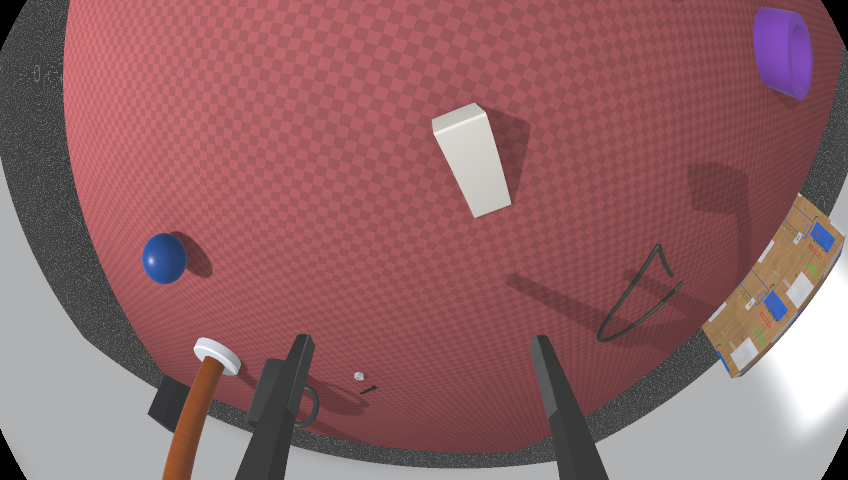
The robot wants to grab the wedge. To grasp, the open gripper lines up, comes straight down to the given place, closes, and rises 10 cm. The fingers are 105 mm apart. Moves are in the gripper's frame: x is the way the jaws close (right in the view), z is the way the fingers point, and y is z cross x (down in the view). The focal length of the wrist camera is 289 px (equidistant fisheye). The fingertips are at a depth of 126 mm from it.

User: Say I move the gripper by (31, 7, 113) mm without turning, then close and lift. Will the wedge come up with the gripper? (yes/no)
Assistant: no

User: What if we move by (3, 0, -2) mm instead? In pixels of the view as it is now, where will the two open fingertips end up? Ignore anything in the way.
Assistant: (317, 343) and (538, 342)

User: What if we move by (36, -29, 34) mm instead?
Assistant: (388, 249) and (588, 249)

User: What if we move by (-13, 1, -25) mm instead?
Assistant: (274, 380) and (515, 389)

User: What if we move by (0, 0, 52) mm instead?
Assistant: (335, 269) and (509, 270)

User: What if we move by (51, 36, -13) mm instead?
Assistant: (419, 400) and (595, 382)

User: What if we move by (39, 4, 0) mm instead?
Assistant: (392, 349) and (594, 337)

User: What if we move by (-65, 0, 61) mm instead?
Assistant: (252, 257) and (402, 261)

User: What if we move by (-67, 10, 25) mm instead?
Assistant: (234, 305) and (396, 316)
